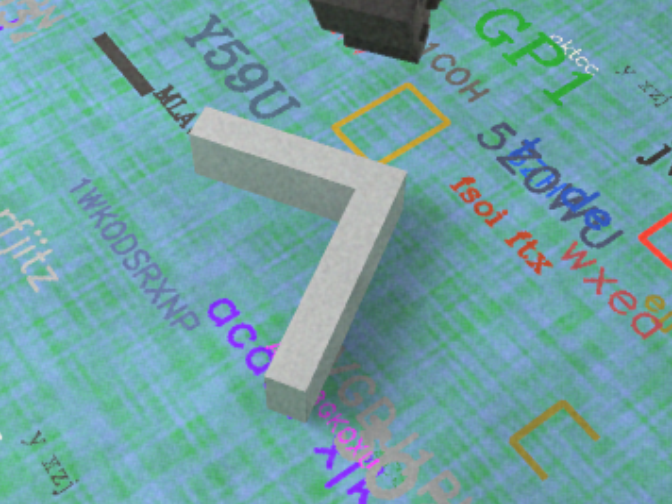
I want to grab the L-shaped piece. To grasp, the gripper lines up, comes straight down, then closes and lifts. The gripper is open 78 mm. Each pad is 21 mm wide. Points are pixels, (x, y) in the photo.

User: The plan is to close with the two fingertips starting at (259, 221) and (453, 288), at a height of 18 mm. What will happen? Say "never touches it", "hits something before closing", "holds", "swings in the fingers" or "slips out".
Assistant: holds
